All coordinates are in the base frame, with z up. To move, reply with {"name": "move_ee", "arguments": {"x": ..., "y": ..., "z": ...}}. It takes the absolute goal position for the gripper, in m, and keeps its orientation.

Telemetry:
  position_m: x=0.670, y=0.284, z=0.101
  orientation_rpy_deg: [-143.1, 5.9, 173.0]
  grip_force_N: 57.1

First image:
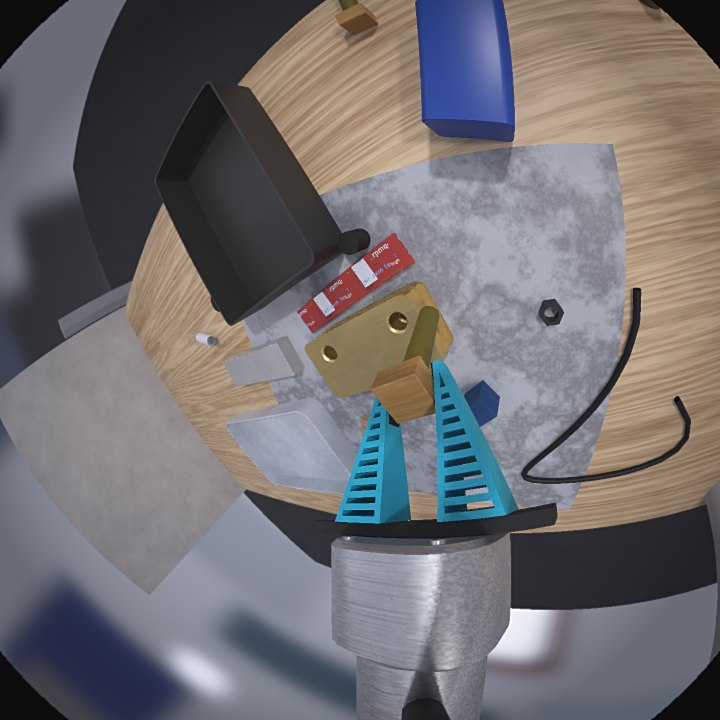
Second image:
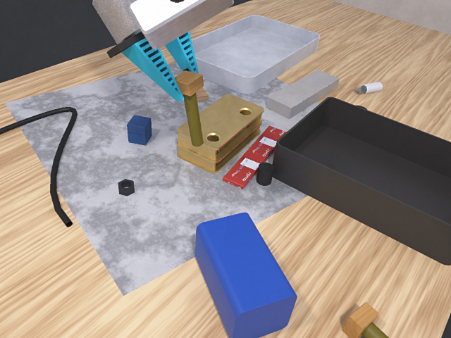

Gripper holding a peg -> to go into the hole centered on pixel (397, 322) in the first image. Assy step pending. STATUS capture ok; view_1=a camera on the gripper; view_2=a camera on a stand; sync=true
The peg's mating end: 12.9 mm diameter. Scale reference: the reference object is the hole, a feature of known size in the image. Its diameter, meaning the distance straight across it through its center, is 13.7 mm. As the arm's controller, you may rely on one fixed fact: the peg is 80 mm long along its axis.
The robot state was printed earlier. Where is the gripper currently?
x=0.670, y=0.284, z=0.101

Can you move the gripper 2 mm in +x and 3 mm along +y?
{"name": "move_ee", "arguments": {"x": 0.672, "y": 0.287, "z": 0.101}}

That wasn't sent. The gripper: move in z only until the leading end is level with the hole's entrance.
{"name": "move_ee", "arguments": {"x": 0.670, "y": 0.284, "z": 0.097}}
